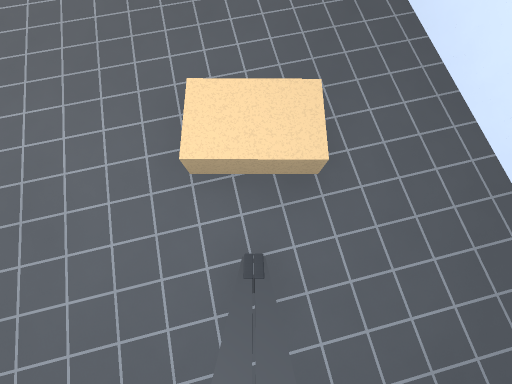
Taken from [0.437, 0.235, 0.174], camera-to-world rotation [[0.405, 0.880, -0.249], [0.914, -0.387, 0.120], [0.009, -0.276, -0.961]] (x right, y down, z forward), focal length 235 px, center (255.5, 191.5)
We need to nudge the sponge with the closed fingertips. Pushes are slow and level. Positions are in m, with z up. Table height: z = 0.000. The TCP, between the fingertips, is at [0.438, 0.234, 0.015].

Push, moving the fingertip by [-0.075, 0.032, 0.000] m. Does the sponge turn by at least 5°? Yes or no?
No
